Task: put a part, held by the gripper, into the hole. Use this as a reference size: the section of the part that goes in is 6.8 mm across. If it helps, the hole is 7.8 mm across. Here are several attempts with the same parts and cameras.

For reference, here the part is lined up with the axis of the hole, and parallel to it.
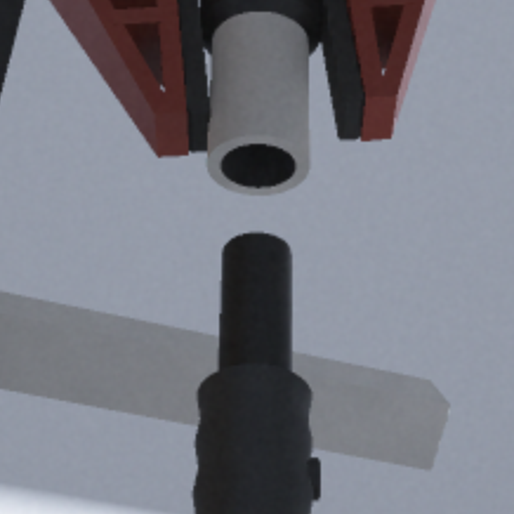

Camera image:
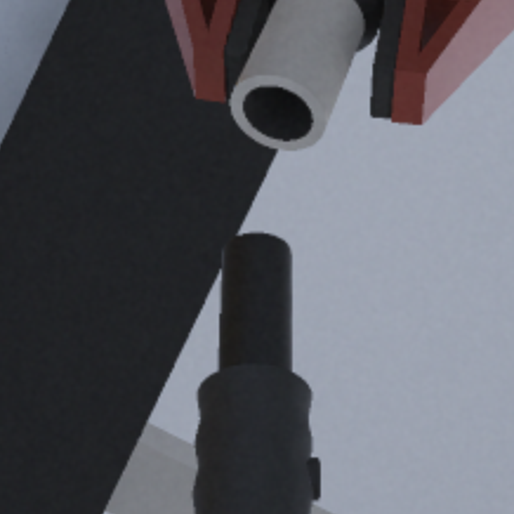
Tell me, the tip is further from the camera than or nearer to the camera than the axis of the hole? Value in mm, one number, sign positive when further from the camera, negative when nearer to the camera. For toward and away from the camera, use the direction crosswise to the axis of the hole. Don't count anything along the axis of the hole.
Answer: 2
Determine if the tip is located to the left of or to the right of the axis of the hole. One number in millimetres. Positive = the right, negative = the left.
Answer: 3
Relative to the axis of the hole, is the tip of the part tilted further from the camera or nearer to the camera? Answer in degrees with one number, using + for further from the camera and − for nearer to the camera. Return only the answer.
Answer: -4.2
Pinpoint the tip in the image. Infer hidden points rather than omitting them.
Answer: (256, 250)

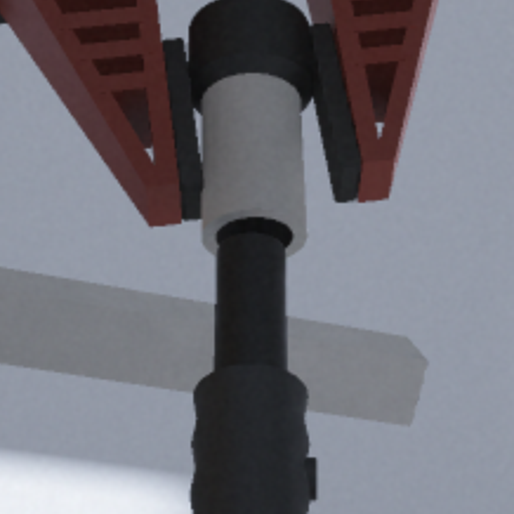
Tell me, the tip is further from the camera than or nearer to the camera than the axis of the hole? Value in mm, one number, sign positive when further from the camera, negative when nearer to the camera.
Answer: -1
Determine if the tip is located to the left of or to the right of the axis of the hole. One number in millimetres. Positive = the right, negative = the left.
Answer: 0
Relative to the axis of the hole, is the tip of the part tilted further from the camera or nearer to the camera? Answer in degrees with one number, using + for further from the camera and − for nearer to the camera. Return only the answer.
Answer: 2.0
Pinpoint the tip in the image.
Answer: (251, 250)

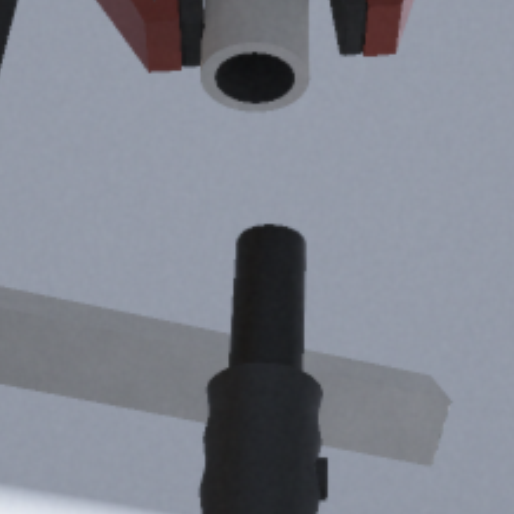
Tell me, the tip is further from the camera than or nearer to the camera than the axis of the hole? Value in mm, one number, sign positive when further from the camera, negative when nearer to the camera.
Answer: 10
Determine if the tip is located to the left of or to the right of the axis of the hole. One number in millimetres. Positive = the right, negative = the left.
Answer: 2
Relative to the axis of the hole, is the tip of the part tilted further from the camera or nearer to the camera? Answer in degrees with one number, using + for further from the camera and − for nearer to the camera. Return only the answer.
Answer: -3.0
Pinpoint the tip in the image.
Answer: (271, 241)

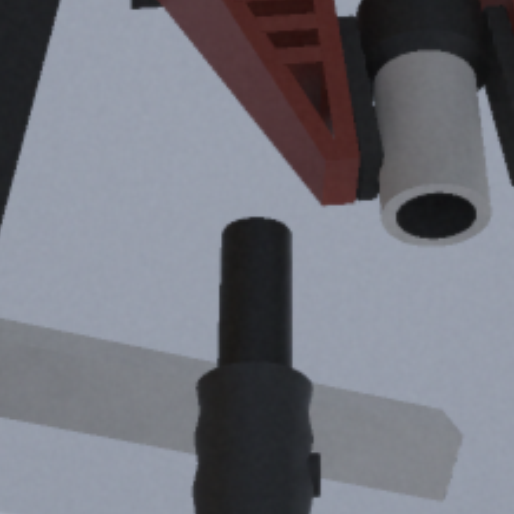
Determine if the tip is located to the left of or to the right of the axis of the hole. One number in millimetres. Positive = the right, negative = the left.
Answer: -17
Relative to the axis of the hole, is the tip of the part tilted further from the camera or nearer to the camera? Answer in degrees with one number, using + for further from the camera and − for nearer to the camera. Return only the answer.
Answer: -6.8
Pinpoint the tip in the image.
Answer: (257, 232)
